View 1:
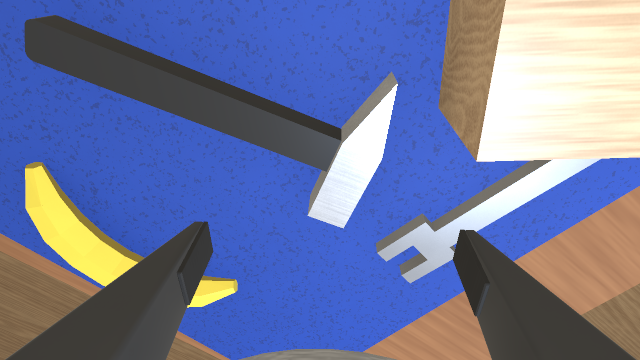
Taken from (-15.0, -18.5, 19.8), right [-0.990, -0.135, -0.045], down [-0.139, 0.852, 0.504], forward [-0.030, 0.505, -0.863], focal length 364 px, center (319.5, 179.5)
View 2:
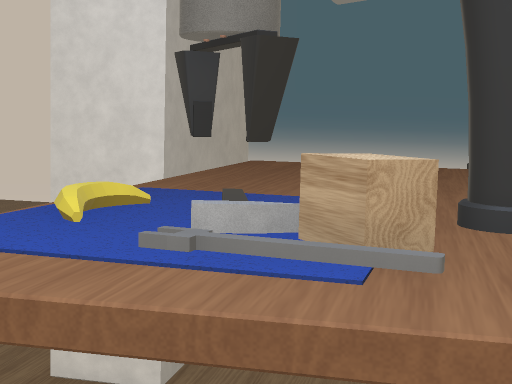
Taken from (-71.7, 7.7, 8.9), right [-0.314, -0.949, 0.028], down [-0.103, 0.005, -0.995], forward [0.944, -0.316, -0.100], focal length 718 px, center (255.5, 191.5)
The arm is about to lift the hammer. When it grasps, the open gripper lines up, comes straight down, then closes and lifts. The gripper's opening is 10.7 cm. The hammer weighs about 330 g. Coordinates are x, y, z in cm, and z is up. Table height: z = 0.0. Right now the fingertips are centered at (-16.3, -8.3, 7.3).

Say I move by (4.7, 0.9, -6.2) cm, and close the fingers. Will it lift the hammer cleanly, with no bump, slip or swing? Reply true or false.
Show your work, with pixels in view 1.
Open fingertips: (163, 171) and (342, 175)
Their height above the table: 1.1 cm
Way in: a finger hits the hammer at (344, 173).
Answer: false
